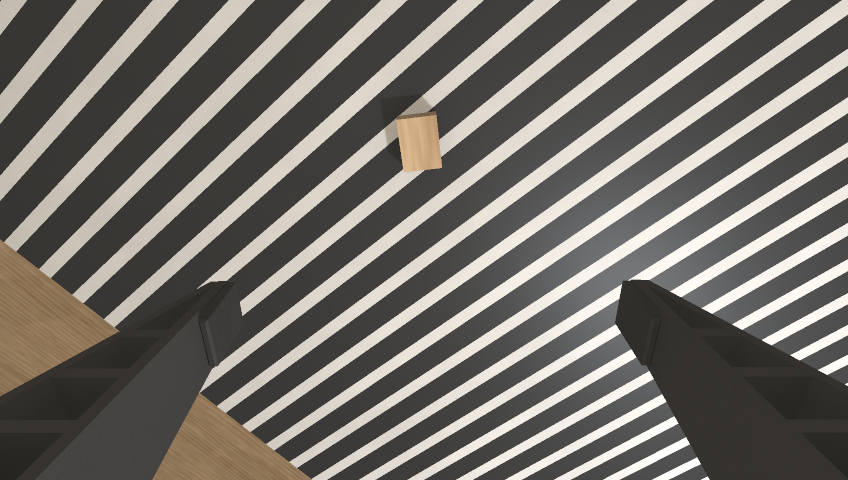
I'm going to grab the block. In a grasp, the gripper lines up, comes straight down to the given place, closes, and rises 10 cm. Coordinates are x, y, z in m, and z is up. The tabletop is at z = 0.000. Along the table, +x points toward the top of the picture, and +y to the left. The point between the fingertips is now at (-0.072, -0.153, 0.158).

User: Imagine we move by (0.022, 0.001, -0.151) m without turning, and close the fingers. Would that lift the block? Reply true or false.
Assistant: false

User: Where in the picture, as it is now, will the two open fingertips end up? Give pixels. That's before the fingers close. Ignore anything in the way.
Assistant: (341, 102) and (513, 101)
